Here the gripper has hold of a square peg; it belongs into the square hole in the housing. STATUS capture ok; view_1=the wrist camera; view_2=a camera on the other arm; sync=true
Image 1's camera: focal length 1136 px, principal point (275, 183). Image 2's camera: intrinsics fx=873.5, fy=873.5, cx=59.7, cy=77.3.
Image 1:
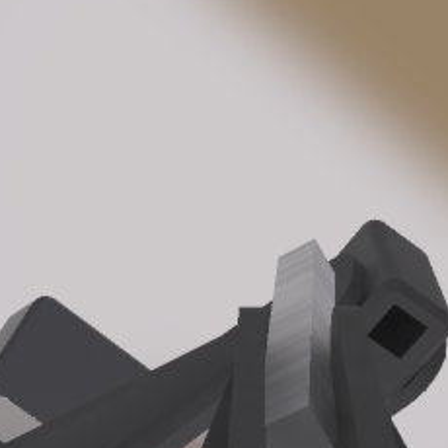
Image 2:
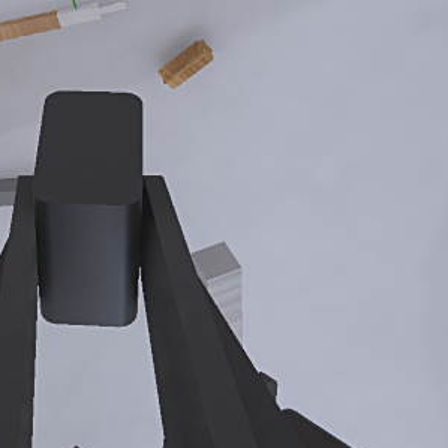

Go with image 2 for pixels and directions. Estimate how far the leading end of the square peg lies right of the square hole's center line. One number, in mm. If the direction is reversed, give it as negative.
+23
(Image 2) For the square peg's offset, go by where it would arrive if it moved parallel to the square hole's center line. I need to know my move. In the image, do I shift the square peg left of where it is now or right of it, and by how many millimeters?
Left of it, 23 mm
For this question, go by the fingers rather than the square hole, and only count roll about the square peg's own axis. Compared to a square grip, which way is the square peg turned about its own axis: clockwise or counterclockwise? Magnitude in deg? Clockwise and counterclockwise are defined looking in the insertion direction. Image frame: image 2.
29° counterclockwise
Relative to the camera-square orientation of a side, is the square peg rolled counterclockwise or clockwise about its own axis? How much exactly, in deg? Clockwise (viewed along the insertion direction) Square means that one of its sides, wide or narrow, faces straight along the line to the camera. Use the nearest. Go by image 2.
25° clockwise
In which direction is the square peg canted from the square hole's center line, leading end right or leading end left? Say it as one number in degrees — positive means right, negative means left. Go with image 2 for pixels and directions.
-6
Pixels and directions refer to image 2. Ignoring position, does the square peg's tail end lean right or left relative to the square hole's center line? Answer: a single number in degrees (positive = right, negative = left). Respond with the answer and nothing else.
+6
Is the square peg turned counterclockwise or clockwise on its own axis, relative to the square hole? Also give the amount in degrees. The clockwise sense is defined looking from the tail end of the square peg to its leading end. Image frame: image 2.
23° clockwise
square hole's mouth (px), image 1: (397, 331)
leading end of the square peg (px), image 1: (306, 265)
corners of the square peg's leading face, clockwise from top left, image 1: (278, 257), (314, 238), (334, 273), (298, 291)
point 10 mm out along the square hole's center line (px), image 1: (405, 357)
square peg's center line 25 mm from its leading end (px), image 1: (303, 319)
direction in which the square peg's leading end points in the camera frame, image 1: [0.05, -0.26, 0.96]
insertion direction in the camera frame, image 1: [-0.03, -0.33, 0.94]
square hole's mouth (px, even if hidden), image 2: (96, 247)
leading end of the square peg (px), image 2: (215, 260)
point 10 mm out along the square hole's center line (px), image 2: (96, 281)
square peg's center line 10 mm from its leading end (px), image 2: (217, 293)
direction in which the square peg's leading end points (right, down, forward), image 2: [-0.13, -0.78, -0.61]
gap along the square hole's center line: 4 mm
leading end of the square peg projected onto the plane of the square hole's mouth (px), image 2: (217, 245)
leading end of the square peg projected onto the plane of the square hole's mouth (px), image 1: (305, 255)
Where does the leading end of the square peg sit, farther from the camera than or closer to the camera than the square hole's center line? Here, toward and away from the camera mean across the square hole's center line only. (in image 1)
closer
